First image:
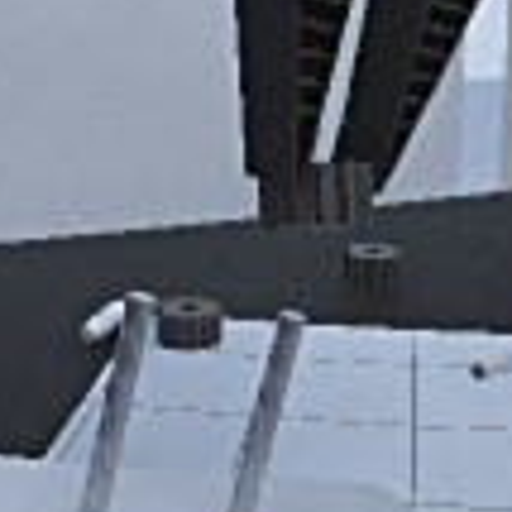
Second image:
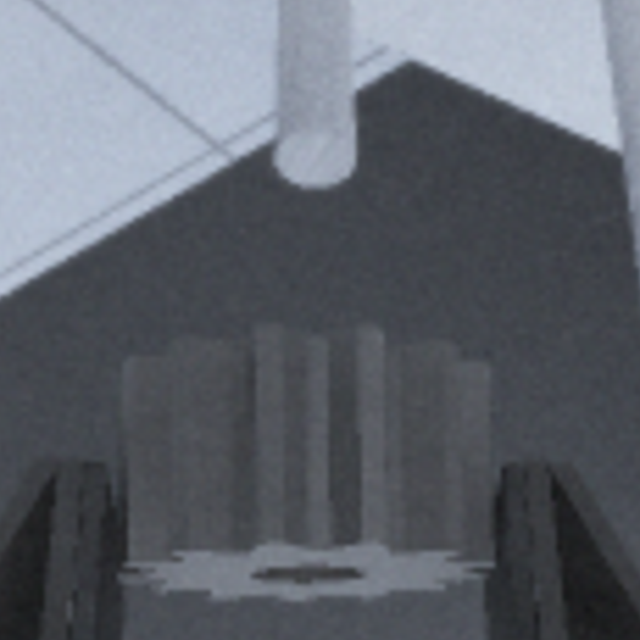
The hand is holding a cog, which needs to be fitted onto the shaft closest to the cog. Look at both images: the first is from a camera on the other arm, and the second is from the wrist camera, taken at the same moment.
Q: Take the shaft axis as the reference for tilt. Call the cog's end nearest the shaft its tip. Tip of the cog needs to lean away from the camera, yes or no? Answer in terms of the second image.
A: Yes

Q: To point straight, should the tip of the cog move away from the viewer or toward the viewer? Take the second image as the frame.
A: away

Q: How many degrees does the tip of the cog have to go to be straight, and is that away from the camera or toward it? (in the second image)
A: 20°, away from the camera

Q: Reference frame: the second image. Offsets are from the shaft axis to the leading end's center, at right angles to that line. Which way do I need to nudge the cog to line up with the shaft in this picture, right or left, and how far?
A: Right, 0.8 mm

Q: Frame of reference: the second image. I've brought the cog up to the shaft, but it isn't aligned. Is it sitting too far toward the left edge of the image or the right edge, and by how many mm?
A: The left edge, 0.8 mm

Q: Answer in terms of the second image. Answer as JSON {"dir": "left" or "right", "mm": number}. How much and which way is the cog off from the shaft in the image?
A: {"dir": "left", "mm": 0.8}
